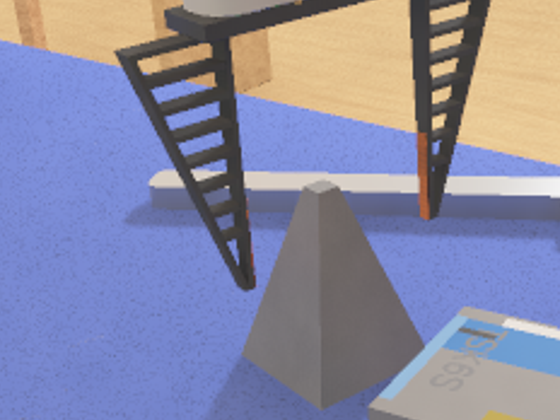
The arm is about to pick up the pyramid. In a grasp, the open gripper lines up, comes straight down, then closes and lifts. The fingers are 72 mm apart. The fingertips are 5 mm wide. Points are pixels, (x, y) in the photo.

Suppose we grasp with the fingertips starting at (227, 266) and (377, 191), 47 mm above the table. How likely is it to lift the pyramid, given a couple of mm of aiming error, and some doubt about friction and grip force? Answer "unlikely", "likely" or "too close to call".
too close to call
